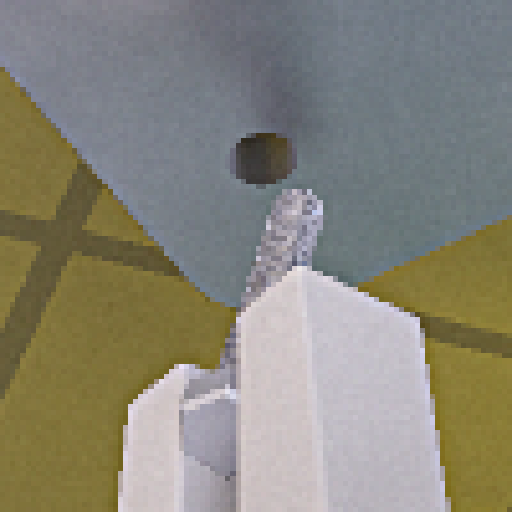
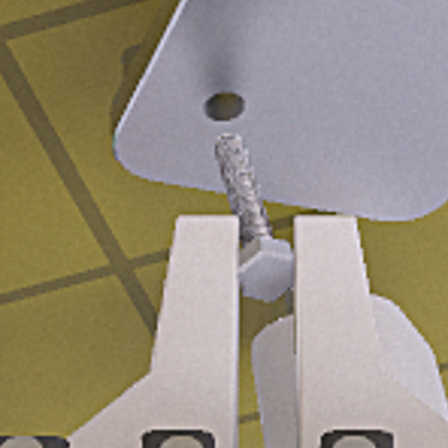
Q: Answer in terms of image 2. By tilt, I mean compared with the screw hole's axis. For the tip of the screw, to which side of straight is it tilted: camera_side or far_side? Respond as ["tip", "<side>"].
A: ["tip", "far_side"]
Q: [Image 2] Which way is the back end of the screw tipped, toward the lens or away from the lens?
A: Toward the lens
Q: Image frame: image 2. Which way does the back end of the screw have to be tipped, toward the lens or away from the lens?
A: Away from the lens
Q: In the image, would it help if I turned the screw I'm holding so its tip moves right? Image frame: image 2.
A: Yes
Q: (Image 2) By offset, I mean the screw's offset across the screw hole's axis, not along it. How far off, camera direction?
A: 3.2 mm too far from the camera.
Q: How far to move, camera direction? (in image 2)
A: 3.2 mm toward the camera.
